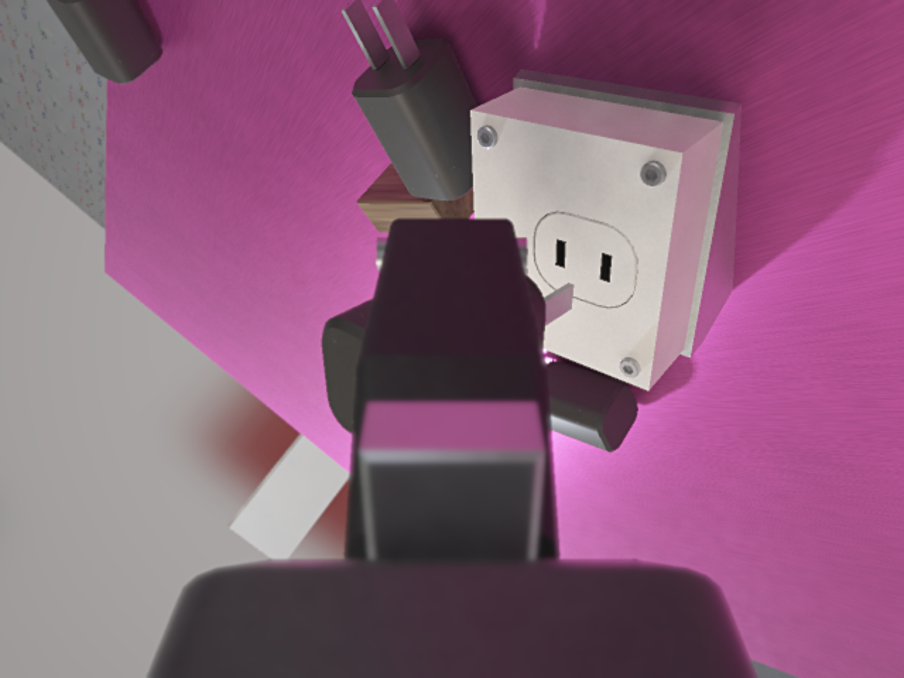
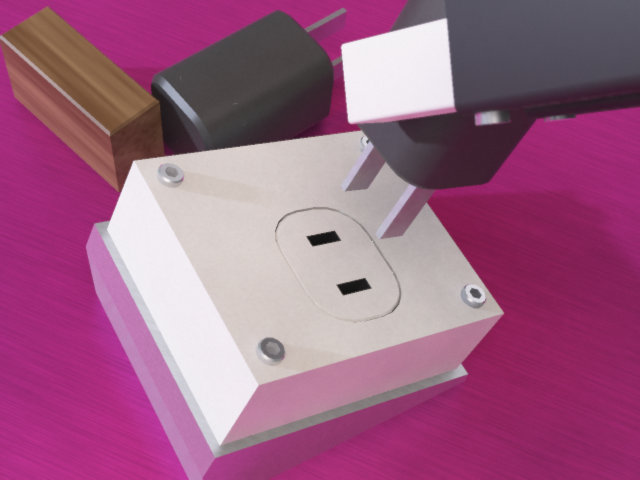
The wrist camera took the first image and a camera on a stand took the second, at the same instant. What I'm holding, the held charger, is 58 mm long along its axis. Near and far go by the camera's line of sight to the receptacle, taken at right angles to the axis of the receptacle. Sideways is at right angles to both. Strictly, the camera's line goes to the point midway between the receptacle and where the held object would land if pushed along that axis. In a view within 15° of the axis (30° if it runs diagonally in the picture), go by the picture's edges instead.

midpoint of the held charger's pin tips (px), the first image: (547, 287)
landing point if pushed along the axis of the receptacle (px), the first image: (581, 259)
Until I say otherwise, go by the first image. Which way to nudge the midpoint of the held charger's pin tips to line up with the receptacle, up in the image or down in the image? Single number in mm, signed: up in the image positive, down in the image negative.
-0.4
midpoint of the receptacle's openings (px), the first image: (582, 260)
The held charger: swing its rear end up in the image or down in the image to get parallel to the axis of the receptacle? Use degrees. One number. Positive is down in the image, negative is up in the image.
6
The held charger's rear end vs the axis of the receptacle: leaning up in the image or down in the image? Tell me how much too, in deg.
up, 6°
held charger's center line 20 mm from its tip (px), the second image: (421, 137)
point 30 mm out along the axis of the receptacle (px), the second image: (402, 163)
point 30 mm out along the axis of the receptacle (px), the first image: (513, 317)
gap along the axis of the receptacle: 15.5 mm
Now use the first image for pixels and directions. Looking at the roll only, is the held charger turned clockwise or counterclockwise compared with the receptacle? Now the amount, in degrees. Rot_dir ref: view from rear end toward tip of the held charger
counterclockwise, 1°
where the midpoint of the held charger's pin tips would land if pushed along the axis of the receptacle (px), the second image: (339, 261)
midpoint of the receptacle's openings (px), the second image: (338, 262)
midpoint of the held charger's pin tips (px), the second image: (370, 212)
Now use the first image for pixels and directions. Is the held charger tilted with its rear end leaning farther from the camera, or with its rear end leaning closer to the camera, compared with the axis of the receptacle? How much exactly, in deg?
closer, 3°
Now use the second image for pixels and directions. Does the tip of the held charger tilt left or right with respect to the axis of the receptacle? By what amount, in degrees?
left, 1°
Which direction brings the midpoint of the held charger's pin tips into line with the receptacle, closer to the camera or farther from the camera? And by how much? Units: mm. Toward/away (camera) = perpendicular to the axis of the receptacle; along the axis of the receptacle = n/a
closer, 0.3 mm
